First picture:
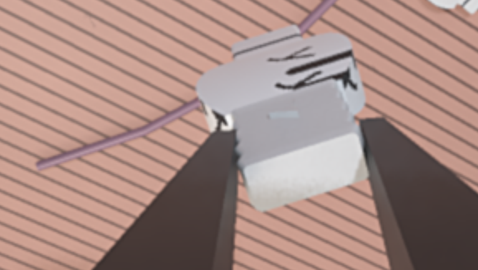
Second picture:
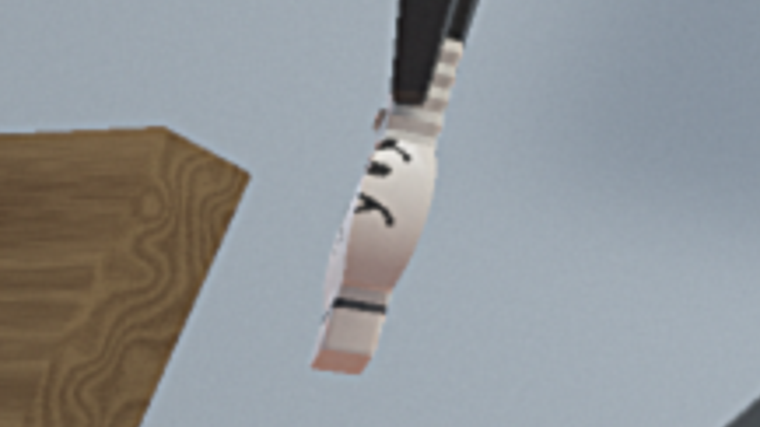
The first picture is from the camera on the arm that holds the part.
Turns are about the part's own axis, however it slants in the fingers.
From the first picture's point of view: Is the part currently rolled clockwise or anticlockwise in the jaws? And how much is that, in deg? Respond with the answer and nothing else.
anticlockwise, 11 degrees
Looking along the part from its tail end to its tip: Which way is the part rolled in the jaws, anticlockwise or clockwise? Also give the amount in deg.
anticlockwise, 11 degrees
